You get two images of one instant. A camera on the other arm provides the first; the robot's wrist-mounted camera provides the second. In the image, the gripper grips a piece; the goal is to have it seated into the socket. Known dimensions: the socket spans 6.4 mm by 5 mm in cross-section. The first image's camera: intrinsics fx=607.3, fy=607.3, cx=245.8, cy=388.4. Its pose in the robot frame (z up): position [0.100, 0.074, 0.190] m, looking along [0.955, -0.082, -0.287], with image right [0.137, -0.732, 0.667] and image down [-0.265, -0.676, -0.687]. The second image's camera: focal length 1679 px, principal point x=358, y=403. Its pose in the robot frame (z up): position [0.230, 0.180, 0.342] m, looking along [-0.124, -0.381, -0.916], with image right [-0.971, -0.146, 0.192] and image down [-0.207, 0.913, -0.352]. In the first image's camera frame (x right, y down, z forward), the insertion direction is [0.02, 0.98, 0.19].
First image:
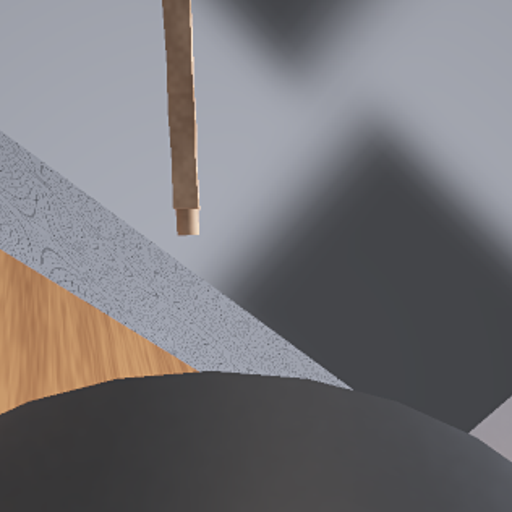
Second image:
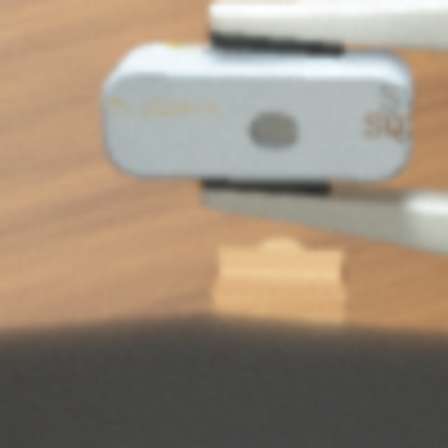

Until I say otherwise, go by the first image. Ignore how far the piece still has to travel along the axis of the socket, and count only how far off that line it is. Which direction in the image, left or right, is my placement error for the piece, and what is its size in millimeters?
Left, 7.6 mm
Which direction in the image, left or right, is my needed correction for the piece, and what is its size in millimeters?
Right, 7.6 mm
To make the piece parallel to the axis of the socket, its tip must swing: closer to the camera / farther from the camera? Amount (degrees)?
closer, 3.8°
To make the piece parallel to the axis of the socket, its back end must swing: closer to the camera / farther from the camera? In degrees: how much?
farther, 3.8°
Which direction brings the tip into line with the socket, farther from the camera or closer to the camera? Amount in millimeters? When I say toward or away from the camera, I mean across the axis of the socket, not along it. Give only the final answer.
farther, 3.5 mm
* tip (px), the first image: x=188, y=235
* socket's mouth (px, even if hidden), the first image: x=230, y=390
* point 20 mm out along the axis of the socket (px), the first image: x=228, y=294
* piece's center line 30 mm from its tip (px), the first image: x=180, y=63
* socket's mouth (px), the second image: x=274, y=131
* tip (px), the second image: x=280, y=256
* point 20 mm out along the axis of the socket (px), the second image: x=260, y=167
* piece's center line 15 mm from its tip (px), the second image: x=279, y=298
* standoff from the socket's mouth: 31.5 mm
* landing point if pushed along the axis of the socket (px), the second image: x=299, y=189
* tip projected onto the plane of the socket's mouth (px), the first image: x=193, y=395
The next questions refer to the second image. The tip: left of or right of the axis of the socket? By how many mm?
right, 3.2 mm
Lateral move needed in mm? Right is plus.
-3.2 mm
